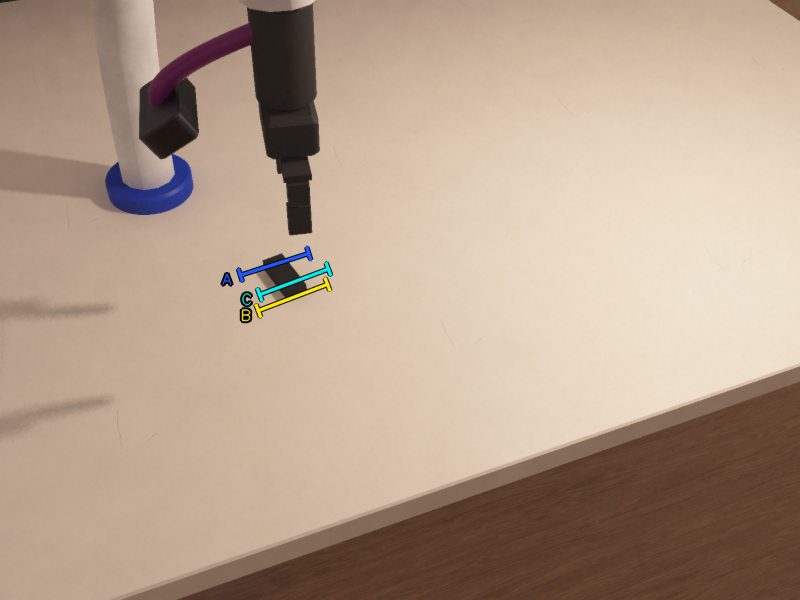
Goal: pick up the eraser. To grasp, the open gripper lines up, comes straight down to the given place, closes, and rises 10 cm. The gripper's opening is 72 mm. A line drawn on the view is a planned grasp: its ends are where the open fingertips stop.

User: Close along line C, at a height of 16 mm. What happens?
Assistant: The fingers miss it, and close on air.
